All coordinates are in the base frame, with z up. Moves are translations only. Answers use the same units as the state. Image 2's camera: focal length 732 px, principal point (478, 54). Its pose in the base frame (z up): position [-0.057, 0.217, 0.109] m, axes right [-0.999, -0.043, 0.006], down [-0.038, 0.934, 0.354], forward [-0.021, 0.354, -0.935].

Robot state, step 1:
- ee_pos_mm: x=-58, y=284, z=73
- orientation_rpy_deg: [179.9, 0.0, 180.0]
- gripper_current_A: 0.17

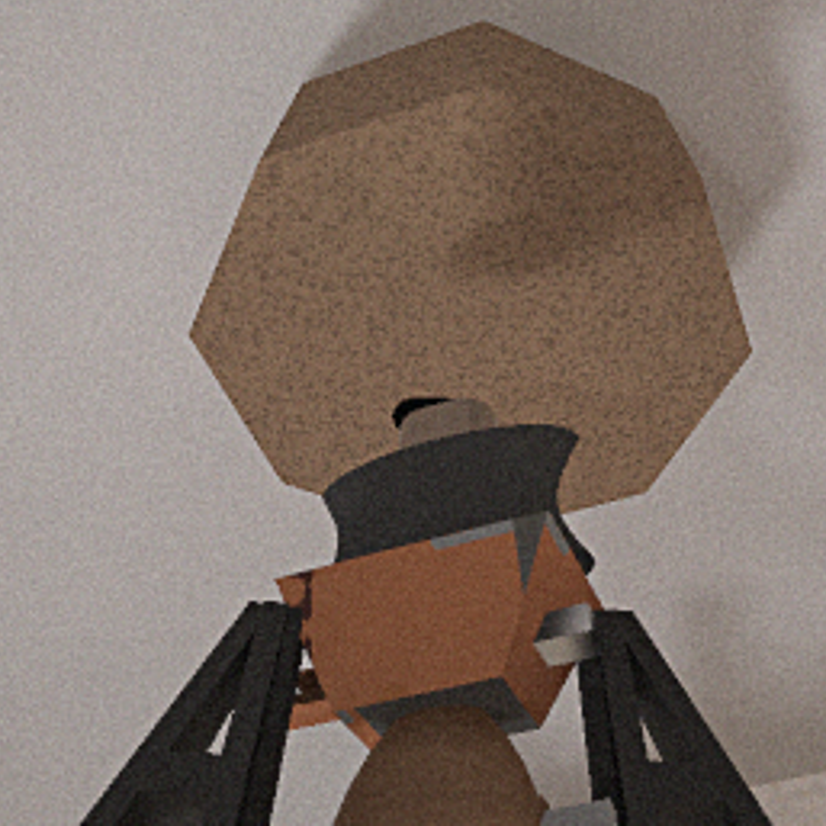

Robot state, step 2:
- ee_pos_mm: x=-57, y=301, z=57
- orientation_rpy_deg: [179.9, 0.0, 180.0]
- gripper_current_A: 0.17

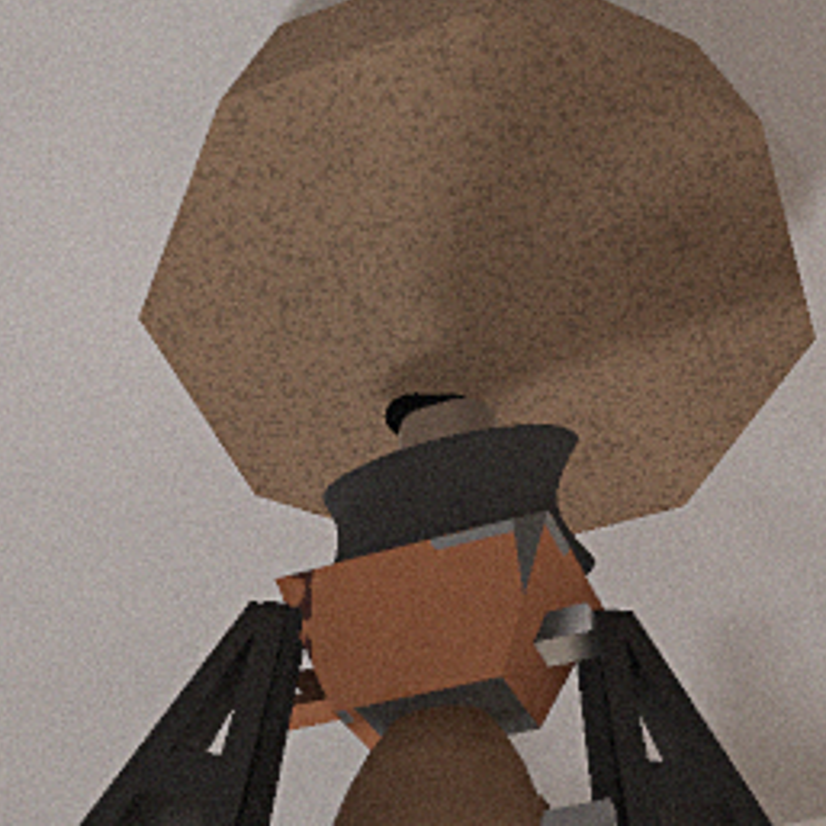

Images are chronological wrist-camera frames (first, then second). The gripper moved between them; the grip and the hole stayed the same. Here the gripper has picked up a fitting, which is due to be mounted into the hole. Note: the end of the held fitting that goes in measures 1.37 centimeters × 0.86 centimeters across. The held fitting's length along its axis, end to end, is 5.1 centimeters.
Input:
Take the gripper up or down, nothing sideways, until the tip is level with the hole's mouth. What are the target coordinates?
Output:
x=-57, y=301, z=52

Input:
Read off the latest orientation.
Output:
[179.9, 0.0, 180.0]

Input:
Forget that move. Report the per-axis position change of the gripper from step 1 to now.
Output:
x=1, y=17, z=-16

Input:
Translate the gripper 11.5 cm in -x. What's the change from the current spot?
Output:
x=-115, y=0, z=0
